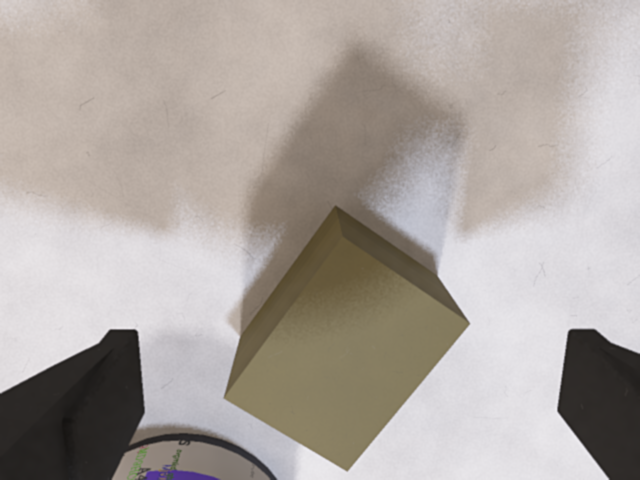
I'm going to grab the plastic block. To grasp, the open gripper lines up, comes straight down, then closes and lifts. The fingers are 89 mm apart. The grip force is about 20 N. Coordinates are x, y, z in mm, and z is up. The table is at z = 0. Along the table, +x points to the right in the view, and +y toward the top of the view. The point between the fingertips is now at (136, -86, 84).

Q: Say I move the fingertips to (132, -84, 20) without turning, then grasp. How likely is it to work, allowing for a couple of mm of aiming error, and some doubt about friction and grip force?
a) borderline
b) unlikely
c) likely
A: a
